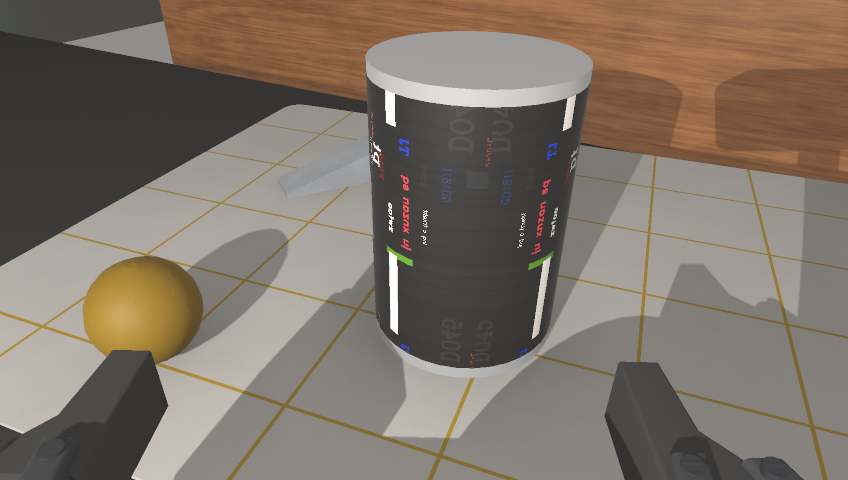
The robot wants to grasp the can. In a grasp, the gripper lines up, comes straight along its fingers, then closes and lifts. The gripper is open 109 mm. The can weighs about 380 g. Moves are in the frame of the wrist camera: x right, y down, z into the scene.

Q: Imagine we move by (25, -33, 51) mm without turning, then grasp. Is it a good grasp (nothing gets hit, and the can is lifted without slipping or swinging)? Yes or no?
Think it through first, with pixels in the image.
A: Open fingertips: (307, 241) and (637, 249)
Their height above the table: 57 mm
Way in: clear.
The fingers overlap it by 4 mm from their tips.
They meet a corner or a slope.
That's too steep for friction to hold.
Answer: No
